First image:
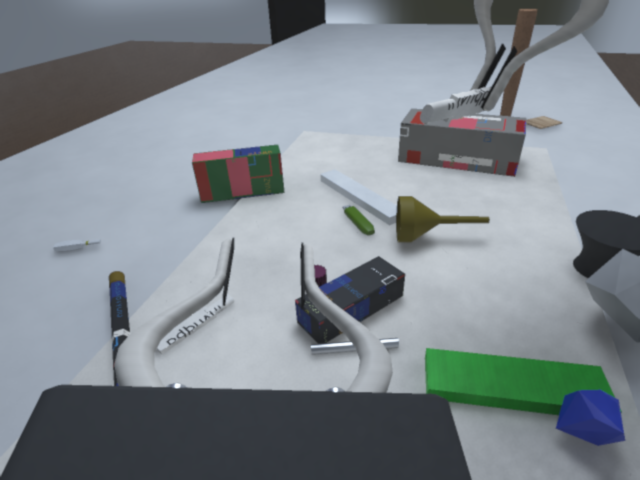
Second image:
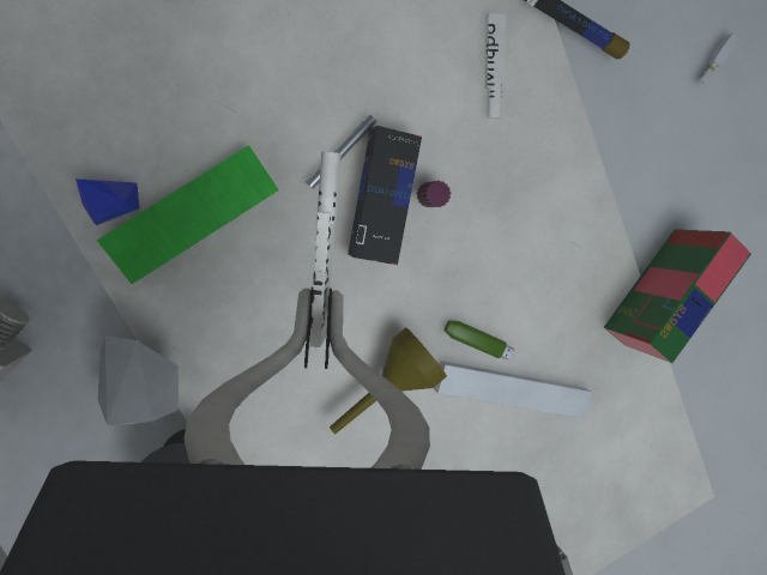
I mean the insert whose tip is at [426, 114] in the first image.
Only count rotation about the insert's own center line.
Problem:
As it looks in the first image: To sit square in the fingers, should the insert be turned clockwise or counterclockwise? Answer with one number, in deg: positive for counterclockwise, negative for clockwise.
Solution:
+10
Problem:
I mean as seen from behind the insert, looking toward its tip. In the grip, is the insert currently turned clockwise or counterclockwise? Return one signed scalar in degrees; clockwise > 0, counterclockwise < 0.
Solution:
-10
